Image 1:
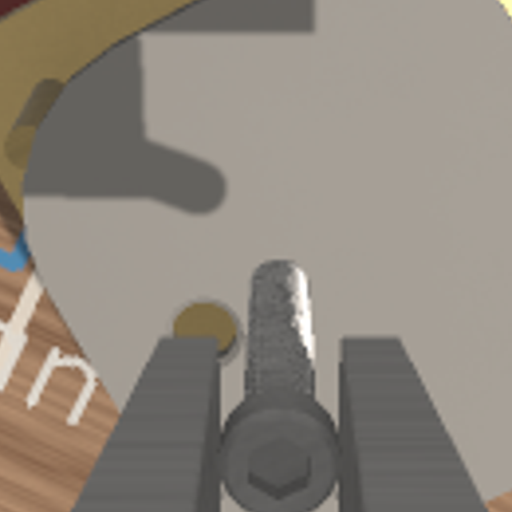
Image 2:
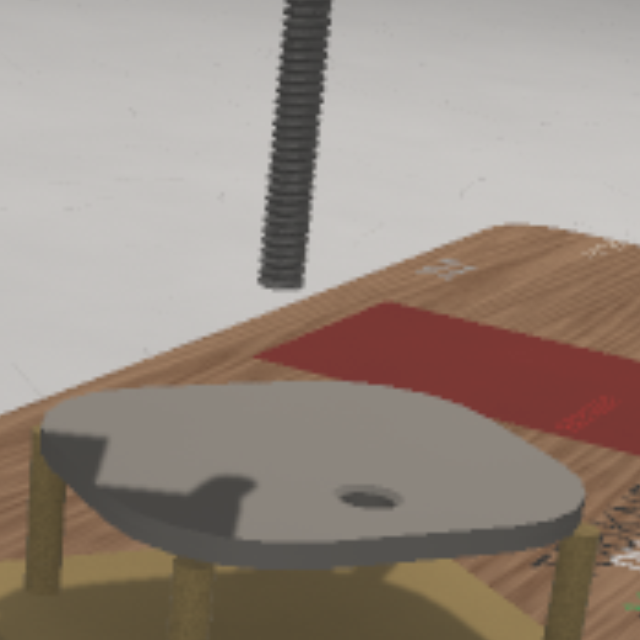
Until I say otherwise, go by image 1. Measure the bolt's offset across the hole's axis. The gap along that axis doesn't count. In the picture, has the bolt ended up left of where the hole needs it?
No
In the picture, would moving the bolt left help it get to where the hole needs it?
Yes
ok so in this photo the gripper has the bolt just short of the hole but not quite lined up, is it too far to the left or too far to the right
too far to the right
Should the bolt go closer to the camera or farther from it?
Farther
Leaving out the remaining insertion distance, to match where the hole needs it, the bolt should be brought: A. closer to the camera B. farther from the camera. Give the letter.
B
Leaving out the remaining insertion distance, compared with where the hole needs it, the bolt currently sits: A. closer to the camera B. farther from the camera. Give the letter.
A
